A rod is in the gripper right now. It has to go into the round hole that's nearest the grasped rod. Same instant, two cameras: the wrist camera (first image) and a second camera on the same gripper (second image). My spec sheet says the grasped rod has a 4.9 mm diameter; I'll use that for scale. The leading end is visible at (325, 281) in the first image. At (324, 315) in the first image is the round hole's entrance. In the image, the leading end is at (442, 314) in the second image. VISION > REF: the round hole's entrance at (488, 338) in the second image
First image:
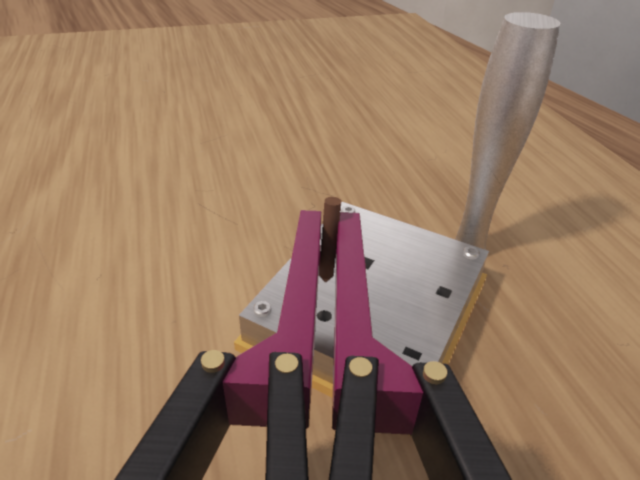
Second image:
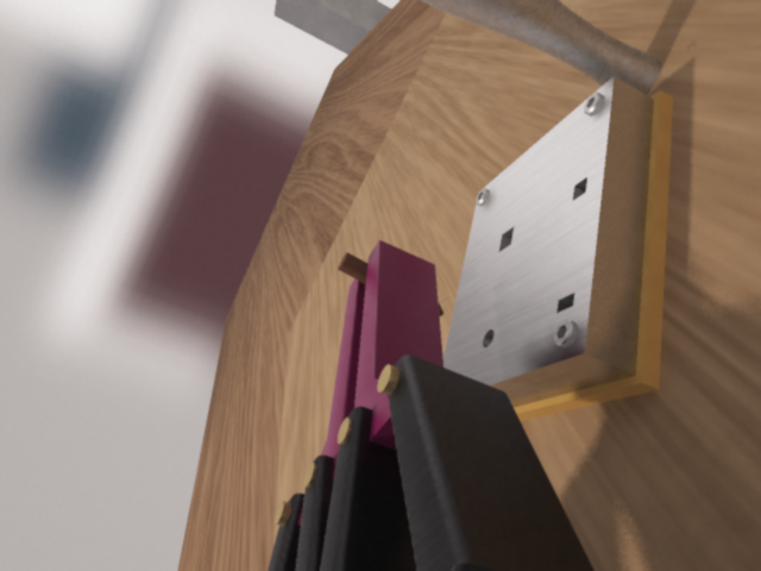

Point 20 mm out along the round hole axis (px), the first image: (326, 270)
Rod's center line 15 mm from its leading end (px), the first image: (329, 241)
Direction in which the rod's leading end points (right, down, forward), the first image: [-0.07, 0.82, 0.57]
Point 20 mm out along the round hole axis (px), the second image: (420, 309)
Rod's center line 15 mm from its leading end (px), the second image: (391, 287)
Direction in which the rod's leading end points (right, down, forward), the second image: [0.86, 0.46, 0.21]
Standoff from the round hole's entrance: 0.0133 m
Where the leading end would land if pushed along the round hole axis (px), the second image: (487, 333)
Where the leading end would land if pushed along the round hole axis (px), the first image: (324, 310)
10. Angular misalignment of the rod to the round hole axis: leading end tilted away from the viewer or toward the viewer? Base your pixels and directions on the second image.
Toward
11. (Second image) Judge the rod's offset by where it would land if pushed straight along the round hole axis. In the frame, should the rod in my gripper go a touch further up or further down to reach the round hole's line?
down
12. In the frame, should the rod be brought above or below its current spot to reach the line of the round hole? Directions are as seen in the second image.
Below
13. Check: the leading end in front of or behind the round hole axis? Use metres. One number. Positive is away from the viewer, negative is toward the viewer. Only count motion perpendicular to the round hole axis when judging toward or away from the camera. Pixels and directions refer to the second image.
0.0019
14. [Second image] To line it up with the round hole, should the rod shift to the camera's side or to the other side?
the camera's side
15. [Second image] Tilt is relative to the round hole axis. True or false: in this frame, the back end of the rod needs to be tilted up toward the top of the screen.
False
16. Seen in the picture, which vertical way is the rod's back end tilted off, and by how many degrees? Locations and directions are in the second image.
Up, 5°
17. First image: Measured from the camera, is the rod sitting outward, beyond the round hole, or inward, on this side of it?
Outward
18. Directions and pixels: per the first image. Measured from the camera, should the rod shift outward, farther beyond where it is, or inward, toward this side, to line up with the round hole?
Inward
